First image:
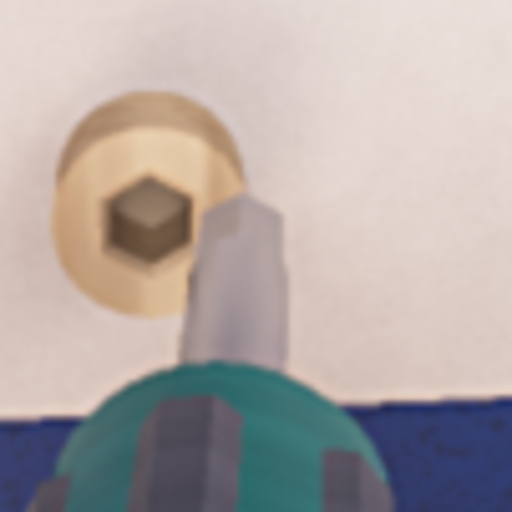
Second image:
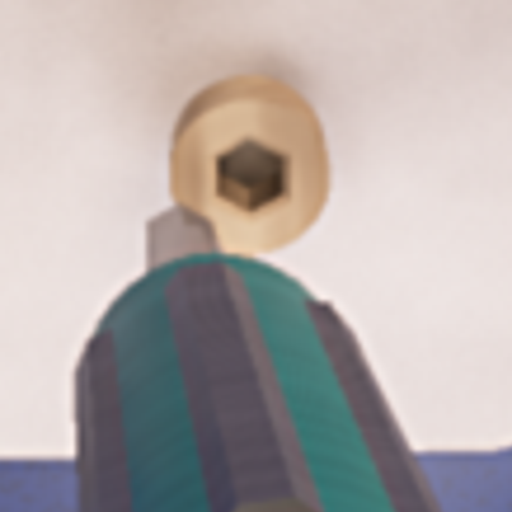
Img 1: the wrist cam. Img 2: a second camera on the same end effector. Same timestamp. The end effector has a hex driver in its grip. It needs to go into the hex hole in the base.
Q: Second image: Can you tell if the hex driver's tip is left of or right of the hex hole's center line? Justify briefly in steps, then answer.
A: Tip at (178, 238), hex hole at (250, 179)
Gap along the axis ≈ 11.7 mm
Pushed straight in, it lands at (179, 206)
Its miss has a component of 70.5 px left
Scale that way ≈ 8.03 px/mm
Offset = 70.5 / 8.03 = 8.8 mm
So: Left

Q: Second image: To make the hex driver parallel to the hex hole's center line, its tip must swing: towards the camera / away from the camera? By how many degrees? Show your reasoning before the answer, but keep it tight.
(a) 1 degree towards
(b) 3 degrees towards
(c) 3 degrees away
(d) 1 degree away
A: If it were straight, the hex driver would be seen about 20° from end-on
It's seen about 17° from end-on
Its rear end leans 20 - 17 = 3° towards the camera, so its tip points away from the camera
So: b

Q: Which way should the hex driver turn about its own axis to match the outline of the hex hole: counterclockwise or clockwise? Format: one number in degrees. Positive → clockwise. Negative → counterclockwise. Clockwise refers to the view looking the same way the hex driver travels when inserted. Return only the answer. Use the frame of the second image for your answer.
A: -1

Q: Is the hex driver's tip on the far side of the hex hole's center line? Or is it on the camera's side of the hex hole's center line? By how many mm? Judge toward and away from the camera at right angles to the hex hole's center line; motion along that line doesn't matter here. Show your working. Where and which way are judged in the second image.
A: The second image: tip at (178, 238), hex hole at (250, 179)
The first image: tip at (242, 233), hex hole at (151, 223)
Let g be the gap along the axis, d the offset away from the second image's camera, and s the offset to the right in the second image
s ≈ -8.8 mm
In the second image it looks 6.4 mm out along the axis: 0.31 g + 0.95 d + 0.06 s = 6.4
In the first image it looks 1.1 mm out along the axis: 0.37 g - 0.93 d + 0.01 s = 1.1
Solving: g = 11.8 mm, d = 3.4 mm
So: Far side, 3.4 mm

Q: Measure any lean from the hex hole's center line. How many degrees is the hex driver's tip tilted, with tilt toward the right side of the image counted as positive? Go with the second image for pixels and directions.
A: -5°

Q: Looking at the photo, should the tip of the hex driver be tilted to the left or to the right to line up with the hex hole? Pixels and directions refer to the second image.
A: To the right.

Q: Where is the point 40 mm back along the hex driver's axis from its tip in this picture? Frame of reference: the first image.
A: (224, 468)

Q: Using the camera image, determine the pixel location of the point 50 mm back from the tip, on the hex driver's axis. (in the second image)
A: (217, 392)

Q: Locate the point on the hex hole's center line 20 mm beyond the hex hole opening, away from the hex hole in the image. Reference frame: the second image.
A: (253, 233)

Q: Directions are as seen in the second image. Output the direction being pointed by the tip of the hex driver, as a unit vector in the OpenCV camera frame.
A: [-0.07, -0.26, 0.96]

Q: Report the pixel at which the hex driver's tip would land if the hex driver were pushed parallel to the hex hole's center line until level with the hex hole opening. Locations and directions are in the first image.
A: (236, 188)
